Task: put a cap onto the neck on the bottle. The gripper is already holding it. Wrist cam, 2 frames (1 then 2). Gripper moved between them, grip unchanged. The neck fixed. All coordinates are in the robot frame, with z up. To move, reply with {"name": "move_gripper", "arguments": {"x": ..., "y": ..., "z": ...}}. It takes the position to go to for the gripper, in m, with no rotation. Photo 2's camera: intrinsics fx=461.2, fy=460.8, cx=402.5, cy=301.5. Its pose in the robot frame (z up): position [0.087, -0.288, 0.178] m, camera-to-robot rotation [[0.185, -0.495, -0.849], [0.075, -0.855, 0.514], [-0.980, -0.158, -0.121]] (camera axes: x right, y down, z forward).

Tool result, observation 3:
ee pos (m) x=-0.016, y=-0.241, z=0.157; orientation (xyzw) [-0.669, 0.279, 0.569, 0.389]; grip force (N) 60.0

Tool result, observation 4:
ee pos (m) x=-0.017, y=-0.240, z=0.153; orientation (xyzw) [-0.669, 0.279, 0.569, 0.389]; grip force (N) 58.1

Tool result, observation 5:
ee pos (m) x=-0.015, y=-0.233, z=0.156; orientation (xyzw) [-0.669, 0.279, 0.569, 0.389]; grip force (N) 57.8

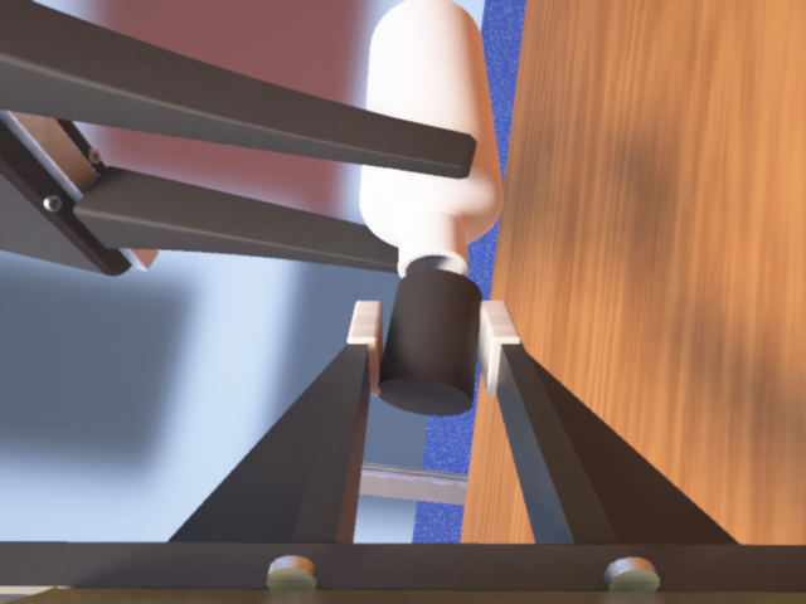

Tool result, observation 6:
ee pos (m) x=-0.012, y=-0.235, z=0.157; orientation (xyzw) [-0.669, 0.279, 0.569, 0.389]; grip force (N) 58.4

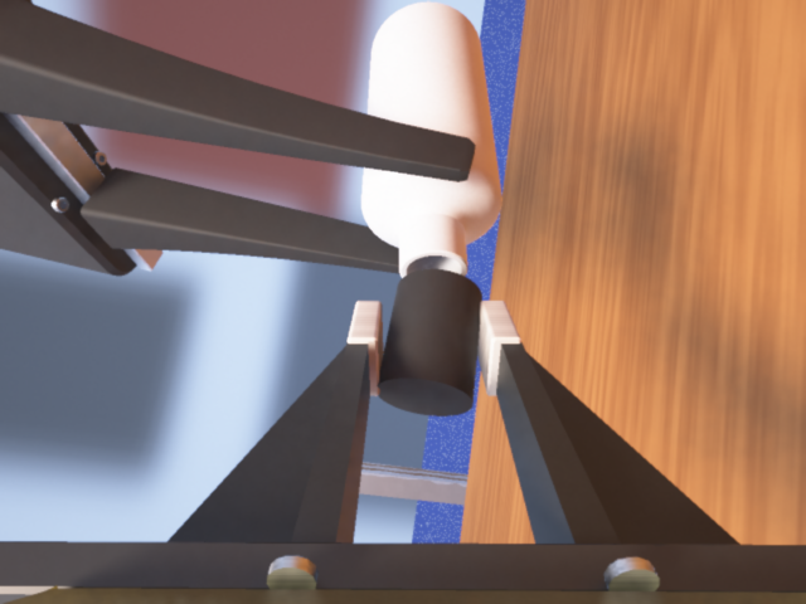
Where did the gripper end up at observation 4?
x=-0.017, y=-0.240, z=0.153

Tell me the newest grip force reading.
58.4 N

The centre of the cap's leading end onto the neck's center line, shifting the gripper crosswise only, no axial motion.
{"name": "move_gripper", "arguments": {"x": -0.009, "y": -0.235, "z": 0.159}}
